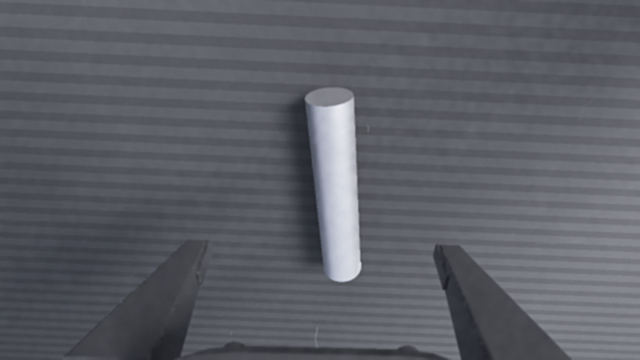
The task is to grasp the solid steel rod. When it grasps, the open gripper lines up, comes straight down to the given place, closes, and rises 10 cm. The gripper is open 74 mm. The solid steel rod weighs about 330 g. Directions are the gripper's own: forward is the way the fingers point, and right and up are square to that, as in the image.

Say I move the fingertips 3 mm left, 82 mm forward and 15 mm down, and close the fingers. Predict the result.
It's held firmly, and lifts cleanly.
